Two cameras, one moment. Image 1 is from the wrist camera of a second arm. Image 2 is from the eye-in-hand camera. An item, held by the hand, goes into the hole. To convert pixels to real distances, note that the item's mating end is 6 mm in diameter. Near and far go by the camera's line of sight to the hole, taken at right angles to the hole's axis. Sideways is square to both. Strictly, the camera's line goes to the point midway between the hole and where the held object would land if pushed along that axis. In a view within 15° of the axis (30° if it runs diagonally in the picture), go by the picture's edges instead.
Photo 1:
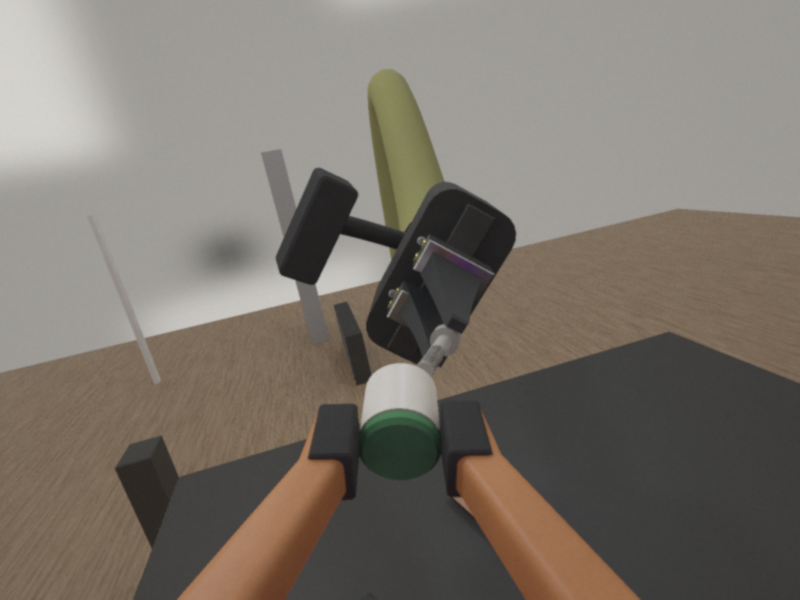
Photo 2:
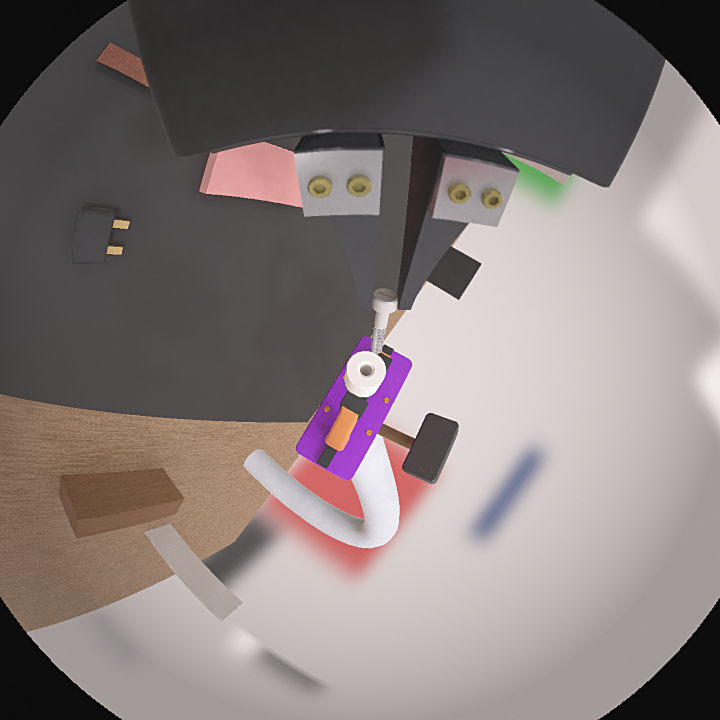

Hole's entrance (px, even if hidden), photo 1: (401, 392)
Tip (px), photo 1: (424, 370)
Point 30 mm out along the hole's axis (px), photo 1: (402, 341)
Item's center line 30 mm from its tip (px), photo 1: (445, 340)
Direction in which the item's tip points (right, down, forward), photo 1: [-0.32, 0.25, -0.91]
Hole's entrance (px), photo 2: (366, 369)
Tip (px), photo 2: (376, 349)
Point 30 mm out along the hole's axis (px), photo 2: (374, 346)
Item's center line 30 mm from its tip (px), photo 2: (384, 301)
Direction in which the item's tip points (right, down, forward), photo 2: [-0.08, 0.65, 0.75]
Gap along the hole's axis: 11.6 mm
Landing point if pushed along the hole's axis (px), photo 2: (372, 357)
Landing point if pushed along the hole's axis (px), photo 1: (426, 391)
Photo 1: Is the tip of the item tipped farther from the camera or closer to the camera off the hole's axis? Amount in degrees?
Closer, 11°
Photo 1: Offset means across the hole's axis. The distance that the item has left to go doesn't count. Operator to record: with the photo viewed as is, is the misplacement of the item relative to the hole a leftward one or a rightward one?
Rightward
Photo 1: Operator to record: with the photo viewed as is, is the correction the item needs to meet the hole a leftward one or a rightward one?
Leftward
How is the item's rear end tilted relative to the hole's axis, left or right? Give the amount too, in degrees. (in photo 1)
Right, 17°
